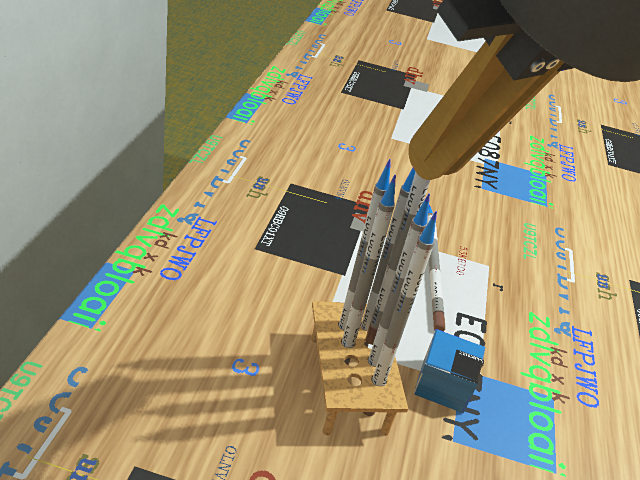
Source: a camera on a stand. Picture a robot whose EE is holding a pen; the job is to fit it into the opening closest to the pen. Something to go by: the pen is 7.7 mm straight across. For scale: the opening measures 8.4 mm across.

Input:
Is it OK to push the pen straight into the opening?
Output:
Yes. It's lined up and straight, so guide it straight in.
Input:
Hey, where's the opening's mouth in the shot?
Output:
[371, 343]
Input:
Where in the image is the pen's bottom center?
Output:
[371, 341]
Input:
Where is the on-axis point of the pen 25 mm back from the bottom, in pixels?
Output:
[381, 310]
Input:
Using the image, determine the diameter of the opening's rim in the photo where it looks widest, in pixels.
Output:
15
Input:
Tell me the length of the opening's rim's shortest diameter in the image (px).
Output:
10
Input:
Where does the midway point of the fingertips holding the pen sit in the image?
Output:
[425, 166]
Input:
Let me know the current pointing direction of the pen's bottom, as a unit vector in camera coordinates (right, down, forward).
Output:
[-0.17, 0.77, 0.62]
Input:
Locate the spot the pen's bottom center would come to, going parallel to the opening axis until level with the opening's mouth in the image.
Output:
[370, 343]
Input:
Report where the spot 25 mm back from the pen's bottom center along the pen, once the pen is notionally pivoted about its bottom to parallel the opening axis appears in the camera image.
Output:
[381, 310]
